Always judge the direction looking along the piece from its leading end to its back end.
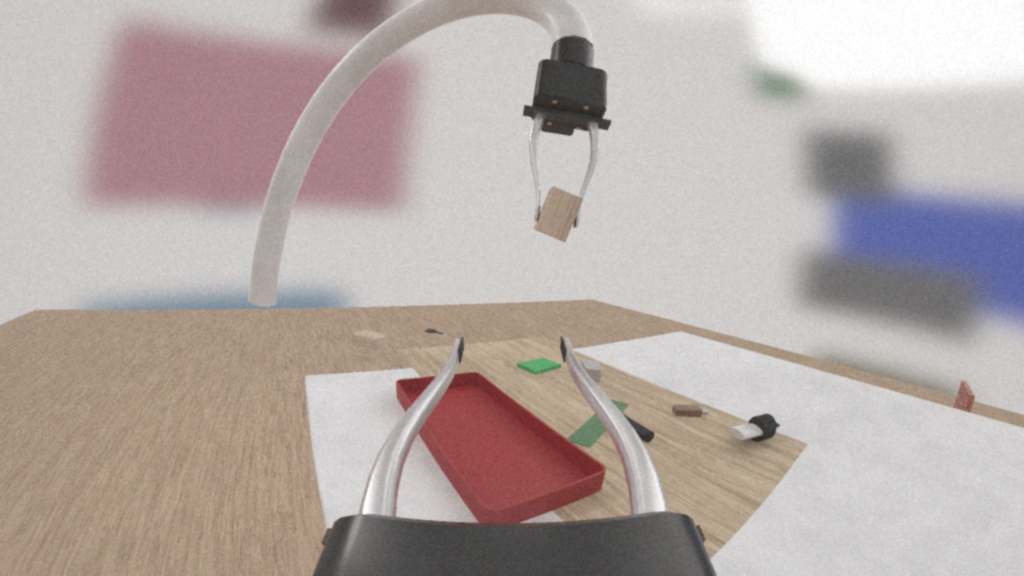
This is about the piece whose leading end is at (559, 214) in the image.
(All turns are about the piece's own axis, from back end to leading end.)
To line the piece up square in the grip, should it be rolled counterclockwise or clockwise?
counterclockwise
